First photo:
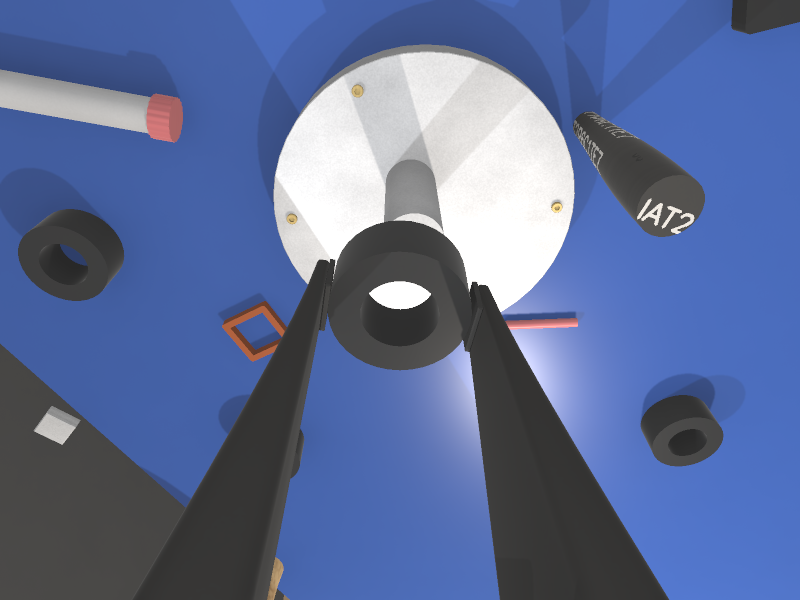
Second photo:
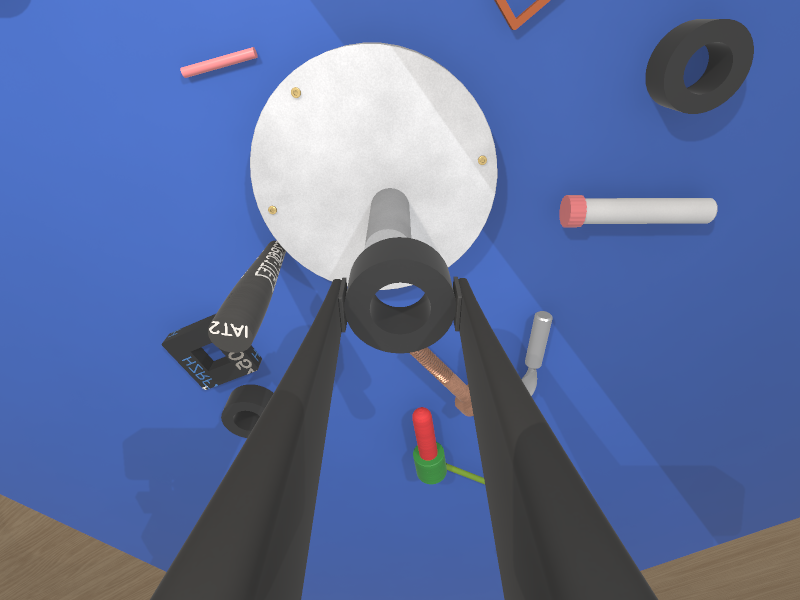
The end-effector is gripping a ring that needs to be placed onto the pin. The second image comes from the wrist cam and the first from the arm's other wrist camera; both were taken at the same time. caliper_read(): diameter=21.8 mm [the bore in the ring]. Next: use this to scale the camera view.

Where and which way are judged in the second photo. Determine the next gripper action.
Move the ring 5 mm left. Then guide it straight on.
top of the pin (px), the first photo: x=413, y=241
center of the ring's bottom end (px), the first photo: x=400, y=279
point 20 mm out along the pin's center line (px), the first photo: x=415, y=270
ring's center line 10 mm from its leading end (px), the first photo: x=400, y=297
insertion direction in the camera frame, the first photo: [0.00, -0.54, 0.84]
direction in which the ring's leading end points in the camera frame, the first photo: [0.01, -0.55, 0.83]
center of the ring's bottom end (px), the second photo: x=399, y=283
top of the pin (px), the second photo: x=388, y=251
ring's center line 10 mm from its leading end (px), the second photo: x=400, y=296
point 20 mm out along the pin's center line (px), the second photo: x=387, y=273
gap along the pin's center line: 28 mm
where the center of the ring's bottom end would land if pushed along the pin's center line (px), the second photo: x=399, y=252
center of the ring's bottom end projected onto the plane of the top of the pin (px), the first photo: x=399, y=238
